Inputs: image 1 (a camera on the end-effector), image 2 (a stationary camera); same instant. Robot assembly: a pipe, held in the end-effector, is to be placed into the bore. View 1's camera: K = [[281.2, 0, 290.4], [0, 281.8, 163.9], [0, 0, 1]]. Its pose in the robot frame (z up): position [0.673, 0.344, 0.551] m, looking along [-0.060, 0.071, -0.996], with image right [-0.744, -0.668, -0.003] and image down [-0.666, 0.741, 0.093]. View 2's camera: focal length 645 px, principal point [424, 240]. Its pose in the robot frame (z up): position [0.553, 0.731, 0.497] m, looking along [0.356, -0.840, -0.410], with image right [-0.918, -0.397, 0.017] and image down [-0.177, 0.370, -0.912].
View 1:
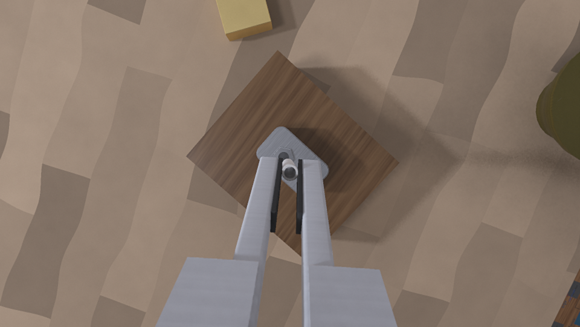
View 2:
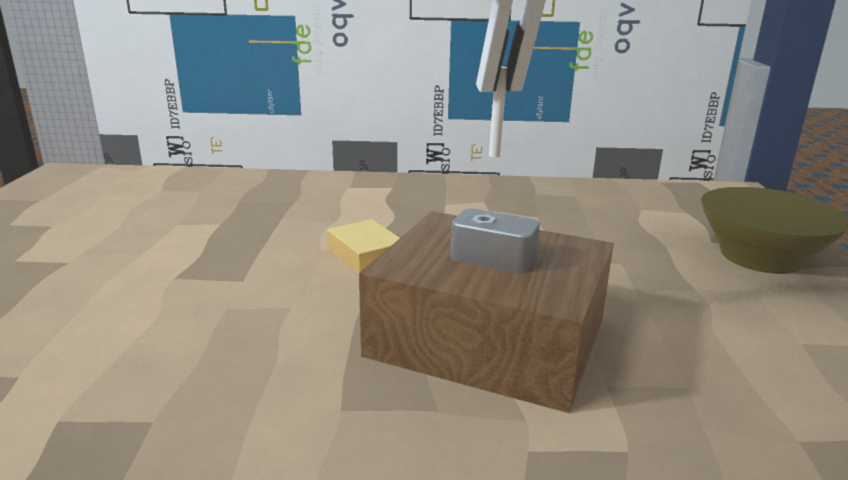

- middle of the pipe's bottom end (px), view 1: [287, 164]
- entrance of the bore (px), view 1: [283, 157]
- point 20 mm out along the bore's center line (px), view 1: [282, 159]
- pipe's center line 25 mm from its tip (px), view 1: [288, 167]
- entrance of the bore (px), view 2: [484, 218]
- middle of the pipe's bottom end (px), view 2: [494, 155]
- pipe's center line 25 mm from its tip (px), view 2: [497, 115]
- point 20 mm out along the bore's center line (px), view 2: [485, 189]
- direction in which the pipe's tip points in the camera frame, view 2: [-0.04, 0.93, 0.38]
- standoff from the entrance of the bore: 0.0423 m
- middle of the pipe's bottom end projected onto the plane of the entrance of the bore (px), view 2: [490, 218]
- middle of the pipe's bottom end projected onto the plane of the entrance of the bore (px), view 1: [288, 159]

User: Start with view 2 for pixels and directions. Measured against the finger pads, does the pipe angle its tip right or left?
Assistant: left

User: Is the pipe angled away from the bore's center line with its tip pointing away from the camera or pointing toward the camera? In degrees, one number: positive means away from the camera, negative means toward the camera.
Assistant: -2.3

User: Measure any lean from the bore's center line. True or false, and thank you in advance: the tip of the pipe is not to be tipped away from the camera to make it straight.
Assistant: False
